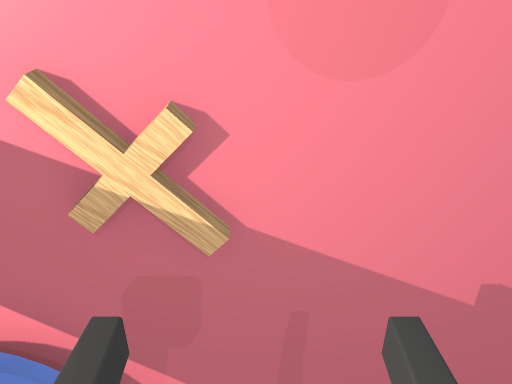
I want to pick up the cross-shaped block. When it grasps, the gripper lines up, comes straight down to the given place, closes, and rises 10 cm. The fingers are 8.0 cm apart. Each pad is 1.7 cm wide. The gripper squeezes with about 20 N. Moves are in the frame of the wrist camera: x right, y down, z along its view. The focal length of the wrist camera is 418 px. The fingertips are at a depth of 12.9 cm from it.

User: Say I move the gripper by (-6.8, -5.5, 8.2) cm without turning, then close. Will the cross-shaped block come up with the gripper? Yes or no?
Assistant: Yes

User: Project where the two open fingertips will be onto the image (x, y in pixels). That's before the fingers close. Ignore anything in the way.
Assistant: (41, 172) and (199, 172)
